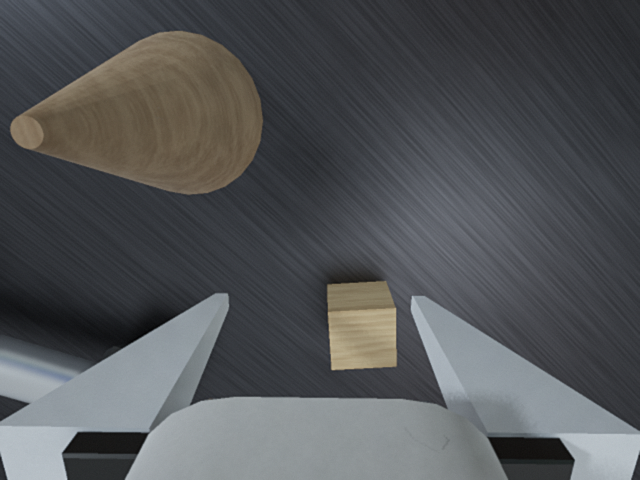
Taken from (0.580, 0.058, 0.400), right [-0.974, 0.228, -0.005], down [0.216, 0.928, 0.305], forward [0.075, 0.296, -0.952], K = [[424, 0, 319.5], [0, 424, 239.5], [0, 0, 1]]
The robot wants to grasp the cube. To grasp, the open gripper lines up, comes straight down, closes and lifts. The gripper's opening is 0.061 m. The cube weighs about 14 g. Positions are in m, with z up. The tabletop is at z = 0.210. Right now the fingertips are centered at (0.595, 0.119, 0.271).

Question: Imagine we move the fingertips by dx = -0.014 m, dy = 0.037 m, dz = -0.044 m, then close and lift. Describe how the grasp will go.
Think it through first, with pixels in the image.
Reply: Open fingertips: (302, 323) and (436, 325)
Their height above the table: 0.017 m
Way in: clear.
The fingers overlap it by 0.011 m from their tips.
Width at the pads: 0.028 m
Once gripped, the pads press on it head-on.
Weight: about 14 g
Center of mass: (360, 323), 0.001 m horizontally from the middle of where it's gripped
The pads can hold that.
Answer: It's held firmly, and lifts cleanly.
